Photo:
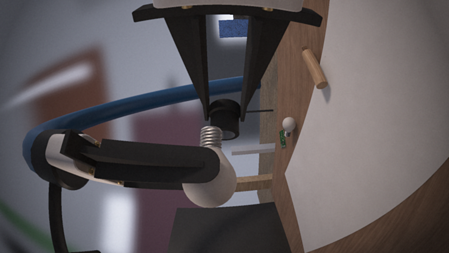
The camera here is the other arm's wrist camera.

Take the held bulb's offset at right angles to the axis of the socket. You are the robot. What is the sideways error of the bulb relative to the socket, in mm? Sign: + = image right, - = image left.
-9.0 mm
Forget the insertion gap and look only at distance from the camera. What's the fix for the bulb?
Move it away from the camera.
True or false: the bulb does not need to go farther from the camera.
False
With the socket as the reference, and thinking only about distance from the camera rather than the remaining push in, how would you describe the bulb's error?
Closer to the camera than the target
